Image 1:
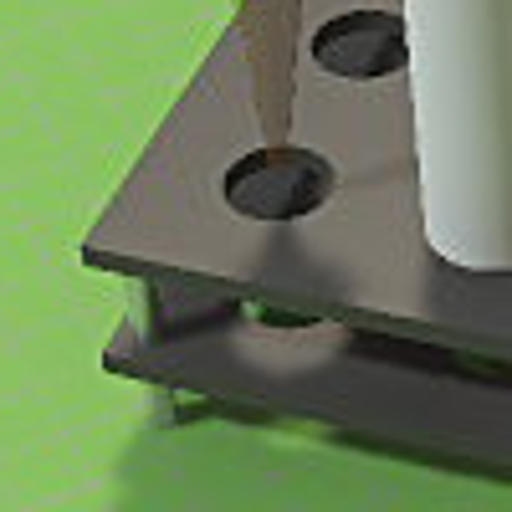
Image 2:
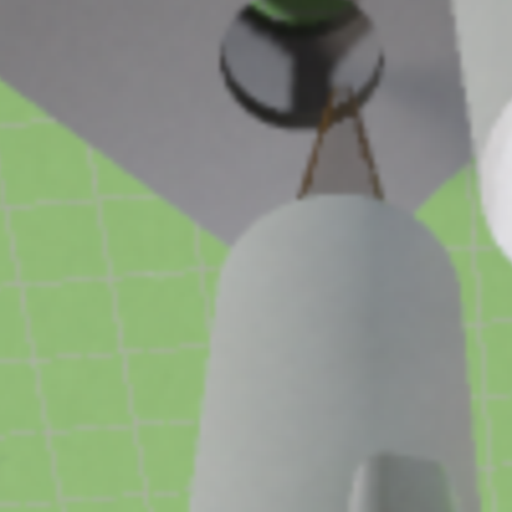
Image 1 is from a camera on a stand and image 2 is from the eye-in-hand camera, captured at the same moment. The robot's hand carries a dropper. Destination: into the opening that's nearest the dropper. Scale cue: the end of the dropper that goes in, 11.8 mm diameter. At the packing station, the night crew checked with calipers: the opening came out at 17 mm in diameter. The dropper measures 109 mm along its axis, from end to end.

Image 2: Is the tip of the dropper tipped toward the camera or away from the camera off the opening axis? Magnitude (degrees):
3.3° away

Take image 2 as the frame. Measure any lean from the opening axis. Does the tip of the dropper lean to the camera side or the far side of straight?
It leans to the far side, by 3.3°.

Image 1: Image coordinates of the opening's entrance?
[279, 182]

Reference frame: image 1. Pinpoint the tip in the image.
[278, 169]

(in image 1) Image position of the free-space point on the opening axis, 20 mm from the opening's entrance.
[264, 78]

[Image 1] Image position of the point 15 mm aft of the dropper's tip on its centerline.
[273, 87]

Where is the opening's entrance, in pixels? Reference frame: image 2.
[301, 59]

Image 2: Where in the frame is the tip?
[342, 94]

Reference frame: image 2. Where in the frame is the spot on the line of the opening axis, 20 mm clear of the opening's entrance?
[300, 155]

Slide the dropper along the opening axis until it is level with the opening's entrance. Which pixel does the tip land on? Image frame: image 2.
[341, 65]

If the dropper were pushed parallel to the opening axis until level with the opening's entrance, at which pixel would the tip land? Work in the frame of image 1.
[283, 201]

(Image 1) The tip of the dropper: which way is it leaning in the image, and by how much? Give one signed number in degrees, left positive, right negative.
2.9°

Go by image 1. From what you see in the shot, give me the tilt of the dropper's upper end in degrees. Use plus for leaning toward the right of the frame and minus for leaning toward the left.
2.9°

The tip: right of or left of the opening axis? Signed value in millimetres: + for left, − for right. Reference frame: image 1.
-0.2

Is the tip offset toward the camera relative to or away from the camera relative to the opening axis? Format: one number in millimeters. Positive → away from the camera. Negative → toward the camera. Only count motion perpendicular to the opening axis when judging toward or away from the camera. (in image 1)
-4.2

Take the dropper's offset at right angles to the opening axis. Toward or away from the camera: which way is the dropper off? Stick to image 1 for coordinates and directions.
Toward the camera
